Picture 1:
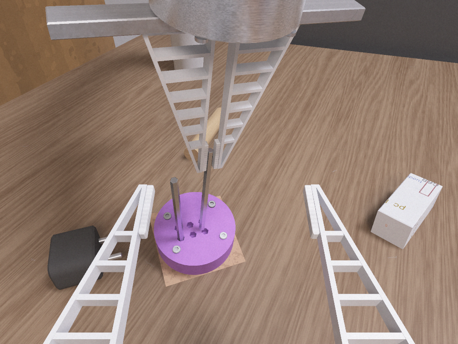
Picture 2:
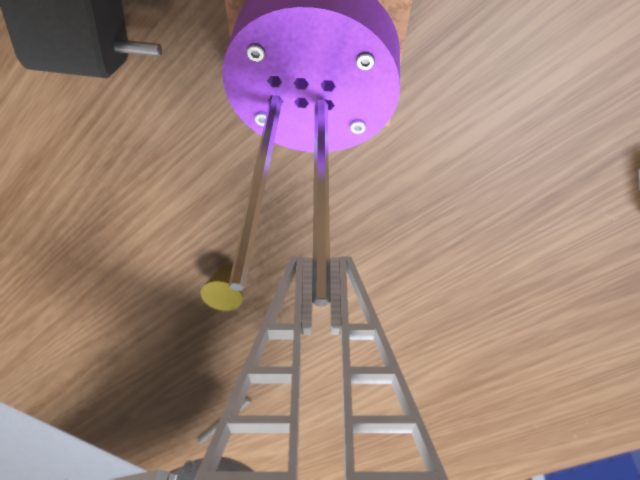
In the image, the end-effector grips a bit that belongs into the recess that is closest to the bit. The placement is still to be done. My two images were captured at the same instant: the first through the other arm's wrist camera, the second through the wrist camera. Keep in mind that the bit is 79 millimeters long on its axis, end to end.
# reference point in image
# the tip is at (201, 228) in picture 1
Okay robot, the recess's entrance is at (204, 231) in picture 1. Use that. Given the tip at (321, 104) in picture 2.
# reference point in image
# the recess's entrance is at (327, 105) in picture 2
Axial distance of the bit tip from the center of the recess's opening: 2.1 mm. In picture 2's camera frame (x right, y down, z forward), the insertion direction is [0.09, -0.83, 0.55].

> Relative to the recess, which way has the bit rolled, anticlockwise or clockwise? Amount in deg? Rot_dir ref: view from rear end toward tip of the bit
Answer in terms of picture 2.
2° anticlockwise
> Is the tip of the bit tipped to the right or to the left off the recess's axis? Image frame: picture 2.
left
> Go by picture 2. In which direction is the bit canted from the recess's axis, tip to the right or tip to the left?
left
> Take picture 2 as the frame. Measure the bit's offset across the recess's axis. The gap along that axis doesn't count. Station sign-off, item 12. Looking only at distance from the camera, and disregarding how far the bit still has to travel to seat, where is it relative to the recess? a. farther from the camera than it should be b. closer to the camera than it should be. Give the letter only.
b
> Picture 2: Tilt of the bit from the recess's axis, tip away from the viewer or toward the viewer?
away
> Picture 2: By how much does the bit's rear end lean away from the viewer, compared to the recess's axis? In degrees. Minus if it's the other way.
-6
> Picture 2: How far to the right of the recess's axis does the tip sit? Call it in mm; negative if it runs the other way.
-2.0
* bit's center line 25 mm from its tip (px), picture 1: (203, 207)
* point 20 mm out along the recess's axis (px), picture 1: (205, 218)
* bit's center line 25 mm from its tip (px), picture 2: (321, 153)
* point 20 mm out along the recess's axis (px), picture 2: (321, 146)
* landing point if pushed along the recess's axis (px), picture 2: (321, 100)
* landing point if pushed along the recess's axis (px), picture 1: (201, 229)
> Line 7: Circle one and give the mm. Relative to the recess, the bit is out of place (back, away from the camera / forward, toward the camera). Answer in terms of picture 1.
Back, away from the camera, 1.4 mm
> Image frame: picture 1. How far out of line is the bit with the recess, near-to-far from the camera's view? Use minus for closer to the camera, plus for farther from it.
+1.4 mm
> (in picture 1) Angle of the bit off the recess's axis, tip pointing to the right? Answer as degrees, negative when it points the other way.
-3
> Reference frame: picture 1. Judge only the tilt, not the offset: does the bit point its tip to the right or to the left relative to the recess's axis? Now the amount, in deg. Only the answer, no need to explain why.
3° left
